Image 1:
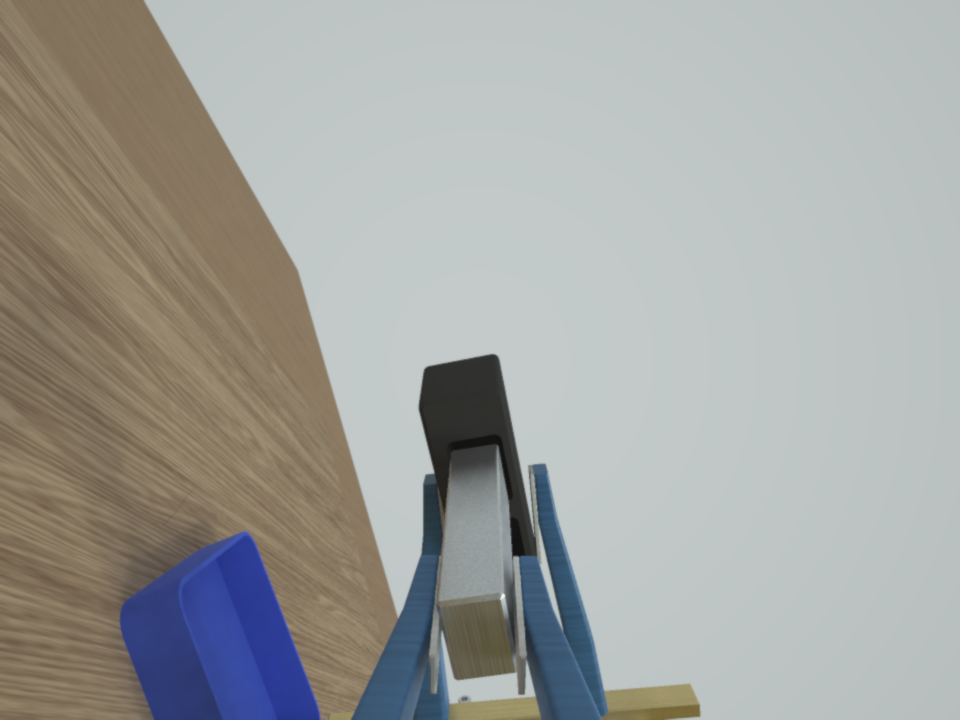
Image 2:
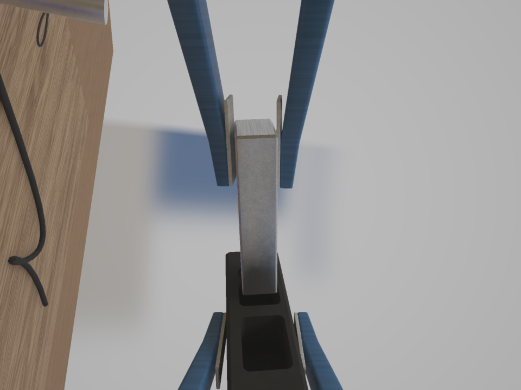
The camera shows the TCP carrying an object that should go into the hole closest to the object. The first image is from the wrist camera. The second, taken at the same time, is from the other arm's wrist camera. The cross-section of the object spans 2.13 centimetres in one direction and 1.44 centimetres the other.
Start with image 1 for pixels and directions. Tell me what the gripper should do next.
It's lined up and straight, so slide it straight in.

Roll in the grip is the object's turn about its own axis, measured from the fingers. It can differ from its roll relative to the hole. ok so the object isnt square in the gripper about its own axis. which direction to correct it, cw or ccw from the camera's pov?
cw

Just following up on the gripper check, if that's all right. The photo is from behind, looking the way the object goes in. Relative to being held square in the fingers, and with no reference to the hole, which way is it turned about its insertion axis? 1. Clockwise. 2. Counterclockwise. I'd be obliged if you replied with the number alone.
2
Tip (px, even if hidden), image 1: [480, 476]
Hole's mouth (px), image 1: [480, 472]
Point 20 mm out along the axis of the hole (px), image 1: [482, 508]
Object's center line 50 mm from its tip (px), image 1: [479, 583]
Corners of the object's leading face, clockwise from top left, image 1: [454, 451], [495, 445], [505, 501], [465, 507]
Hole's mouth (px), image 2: [258, 285]
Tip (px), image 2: [258, 278]
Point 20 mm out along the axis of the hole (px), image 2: [258, 248]
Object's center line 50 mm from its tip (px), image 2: [255, 174]
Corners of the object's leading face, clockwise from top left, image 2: [243, 265], [270, 264], [274, 293], [244, 295]
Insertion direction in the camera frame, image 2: [-0.02, 0.88, 0.47]
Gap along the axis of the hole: 3.3 mm
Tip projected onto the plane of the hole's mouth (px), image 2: [258, 284]
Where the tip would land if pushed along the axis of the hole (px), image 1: [480, 471]
